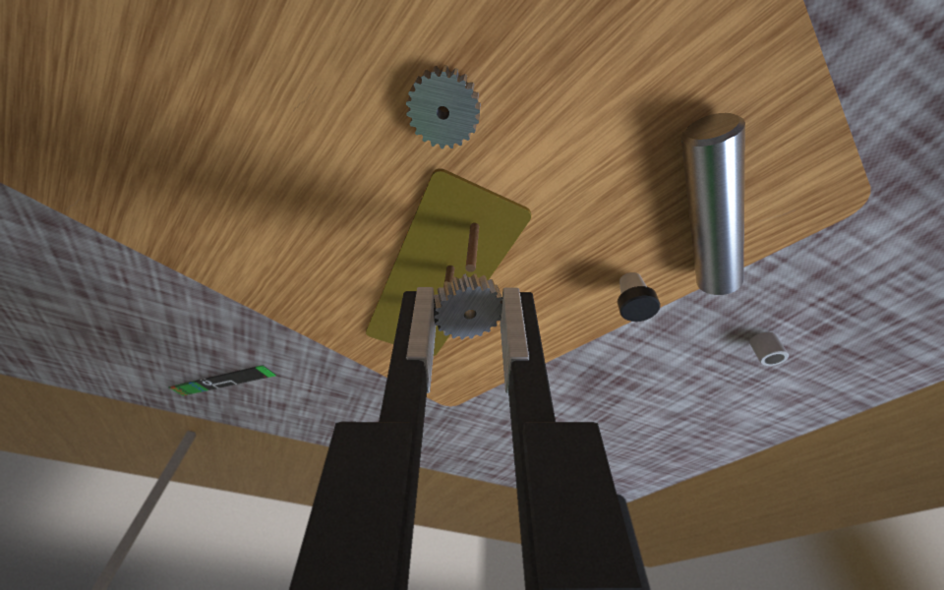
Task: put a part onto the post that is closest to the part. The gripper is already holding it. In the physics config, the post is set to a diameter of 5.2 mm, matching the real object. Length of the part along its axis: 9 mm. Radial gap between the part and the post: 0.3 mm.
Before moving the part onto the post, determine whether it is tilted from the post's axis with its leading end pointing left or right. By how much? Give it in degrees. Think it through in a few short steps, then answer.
Leading end at [466, 301]
10 mm back along its center line: [470, 316]
If it were straight, that would be at [464, 317]
The difference has a component of 5.8 px right
At about 2.23 px/mm, that's 5.8 / 2.23 = 2.6 mm
Its tail end leans asin(2.6 / 10) = 15° that way, so its leading end points left
Answer: left, 15°

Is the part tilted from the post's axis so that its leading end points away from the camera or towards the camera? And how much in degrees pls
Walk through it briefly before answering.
Leading end at [466, 301]
10 mm back along its center line: [470, 316]
If it were straight, that would be at [464, 317]
The difference has a component of 1.2 px towards the camera
At about 1.47 px/mm, that's 1.2 / 1.47 = 0.8 mm
Its tail end leans asin(0.8 / 10) = 5° that way, so its leading end points away from the camera
Answer: away, 5°

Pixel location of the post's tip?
[470, 268]

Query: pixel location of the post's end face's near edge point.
[470, 264]

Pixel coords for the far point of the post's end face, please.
[470, 272]

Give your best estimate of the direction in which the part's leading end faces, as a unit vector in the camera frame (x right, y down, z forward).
[-0.21, -0.66, 0.72]

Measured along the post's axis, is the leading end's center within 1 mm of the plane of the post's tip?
no

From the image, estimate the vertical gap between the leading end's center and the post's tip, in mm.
22.6 mm

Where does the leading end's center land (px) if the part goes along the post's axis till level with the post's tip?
[469, 269]

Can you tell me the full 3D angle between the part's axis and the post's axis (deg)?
16°
